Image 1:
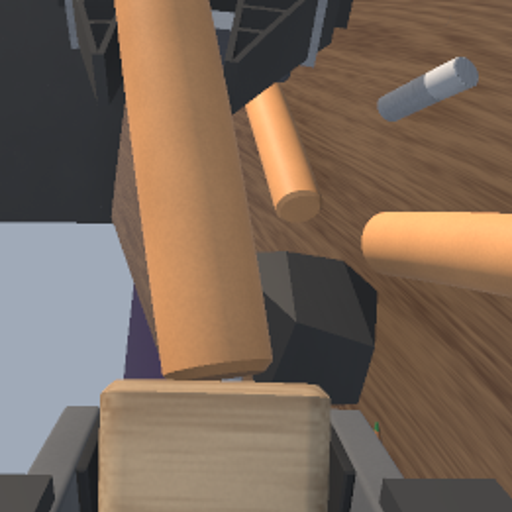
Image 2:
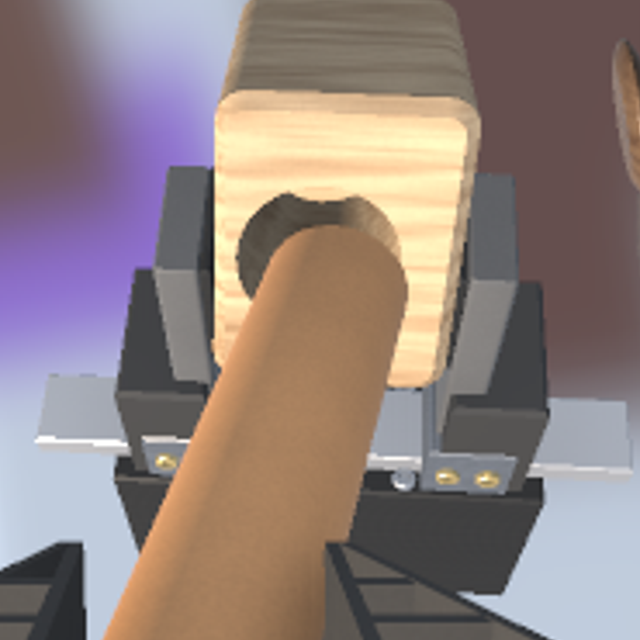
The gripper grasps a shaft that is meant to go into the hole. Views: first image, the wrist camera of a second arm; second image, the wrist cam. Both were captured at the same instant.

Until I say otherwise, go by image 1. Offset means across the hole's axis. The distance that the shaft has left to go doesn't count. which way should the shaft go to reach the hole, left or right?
left
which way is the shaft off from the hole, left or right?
right
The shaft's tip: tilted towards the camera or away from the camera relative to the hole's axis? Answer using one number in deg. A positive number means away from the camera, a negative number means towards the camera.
3
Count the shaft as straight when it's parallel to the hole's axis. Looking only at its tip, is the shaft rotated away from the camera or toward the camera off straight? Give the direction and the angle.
Away from the camera, 3°
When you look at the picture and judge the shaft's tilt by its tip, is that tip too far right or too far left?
The tip is too far right.
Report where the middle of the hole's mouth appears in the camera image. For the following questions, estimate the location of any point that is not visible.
x=202, y=392
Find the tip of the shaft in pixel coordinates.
x=219, y=377
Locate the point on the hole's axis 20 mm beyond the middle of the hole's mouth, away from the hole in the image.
x=204, y=295
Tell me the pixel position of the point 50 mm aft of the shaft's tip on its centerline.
x=184, y=147
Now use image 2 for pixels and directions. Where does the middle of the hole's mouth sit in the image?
x=318, y=262
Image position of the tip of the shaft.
x=338, y=281
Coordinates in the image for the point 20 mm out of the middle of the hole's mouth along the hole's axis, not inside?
x=314, y=331
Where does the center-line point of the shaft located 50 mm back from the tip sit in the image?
x=262, y=501
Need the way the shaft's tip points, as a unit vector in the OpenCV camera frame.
[0.27, -0.61, 0.75]
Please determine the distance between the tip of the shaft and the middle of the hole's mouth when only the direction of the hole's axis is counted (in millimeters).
2.9 mm
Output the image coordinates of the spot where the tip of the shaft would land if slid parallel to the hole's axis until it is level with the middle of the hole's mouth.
x=339, y=272
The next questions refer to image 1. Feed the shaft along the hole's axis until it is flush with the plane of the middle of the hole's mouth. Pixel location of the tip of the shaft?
x=218, y=392
